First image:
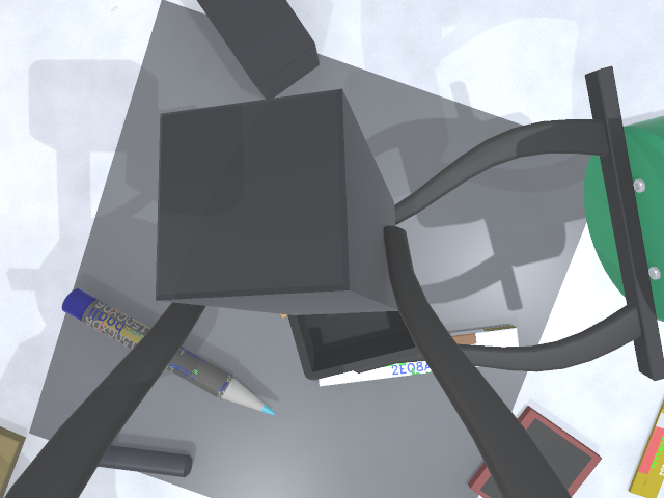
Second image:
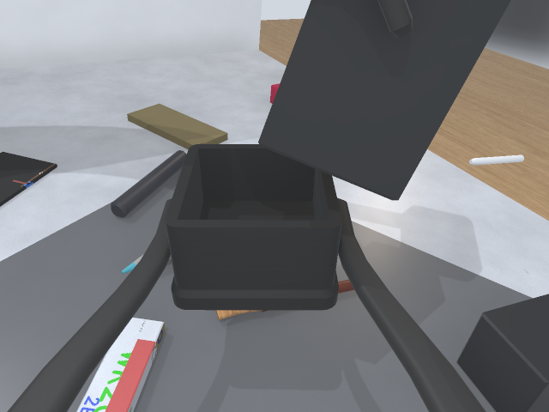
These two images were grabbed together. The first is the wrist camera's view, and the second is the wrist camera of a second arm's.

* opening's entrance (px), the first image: [350, 309]
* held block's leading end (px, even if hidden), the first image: [344, 259]
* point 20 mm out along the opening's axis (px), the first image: [351, 325]
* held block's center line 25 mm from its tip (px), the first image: [327, 248]
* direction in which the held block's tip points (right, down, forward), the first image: [0.23, 0.16, 0.96]
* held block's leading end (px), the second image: [328, 152]
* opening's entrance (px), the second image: [255, 179]
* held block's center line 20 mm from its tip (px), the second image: [359, 85]
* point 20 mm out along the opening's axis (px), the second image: [254, 117]
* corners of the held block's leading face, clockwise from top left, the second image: [279, 116], [380, 157], [392, 200], [261, 146]
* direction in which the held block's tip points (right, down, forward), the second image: [-0.35, 0.83, 0.42]
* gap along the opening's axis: 10.7 mm
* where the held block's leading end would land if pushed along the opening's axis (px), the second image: [325, 185]
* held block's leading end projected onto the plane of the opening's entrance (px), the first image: [343, 254]
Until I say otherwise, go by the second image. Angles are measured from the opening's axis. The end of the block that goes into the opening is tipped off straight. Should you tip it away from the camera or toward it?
away
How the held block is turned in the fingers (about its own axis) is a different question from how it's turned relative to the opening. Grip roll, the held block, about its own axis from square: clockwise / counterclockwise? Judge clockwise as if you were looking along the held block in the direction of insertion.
counterclockwise
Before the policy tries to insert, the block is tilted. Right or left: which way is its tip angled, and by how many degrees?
Left, 19 degrees
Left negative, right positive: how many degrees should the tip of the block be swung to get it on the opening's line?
19°
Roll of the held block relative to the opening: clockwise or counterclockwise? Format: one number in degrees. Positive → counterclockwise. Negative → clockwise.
-11
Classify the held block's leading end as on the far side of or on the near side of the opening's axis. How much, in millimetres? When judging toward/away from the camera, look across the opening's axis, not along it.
1.6 mm to the near side
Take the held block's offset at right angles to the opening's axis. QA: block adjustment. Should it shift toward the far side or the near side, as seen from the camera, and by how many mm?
Far side, 1.6 mm
